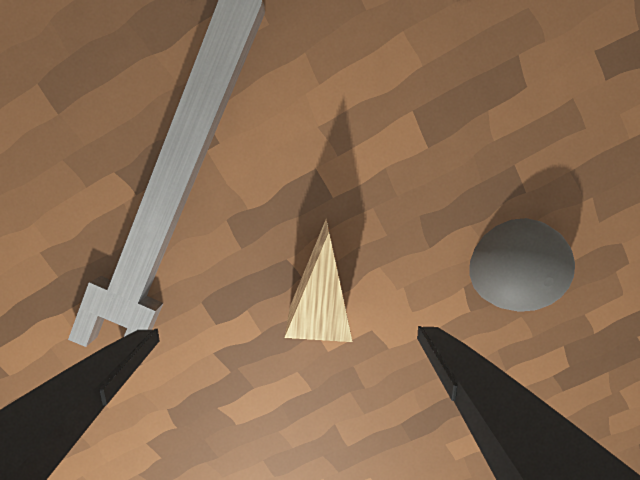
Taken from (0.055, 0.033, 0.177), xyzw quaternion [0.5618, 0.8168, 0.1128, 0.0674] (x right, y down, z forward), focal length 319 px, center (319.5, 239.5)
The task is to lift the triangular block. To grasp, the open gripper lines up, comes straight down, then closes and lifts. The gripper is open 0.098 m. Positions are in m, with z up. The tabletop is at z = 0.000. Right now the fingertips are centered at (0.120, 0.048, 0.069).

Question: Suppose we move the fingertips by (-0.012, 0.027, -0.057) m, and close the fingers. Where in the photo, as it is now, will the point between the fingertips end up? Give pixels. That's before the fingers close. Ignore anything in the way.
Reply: (351, 273)

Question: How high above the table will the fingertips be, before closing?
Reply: 0.012 m

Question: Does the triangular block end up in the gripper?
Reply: Yes.

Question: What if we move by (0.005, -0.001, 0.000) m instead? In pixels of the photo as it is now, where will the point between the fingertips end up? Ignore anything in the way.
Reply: (283, 344)

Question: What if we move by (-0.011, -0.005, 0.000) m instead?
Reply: (286, 303)
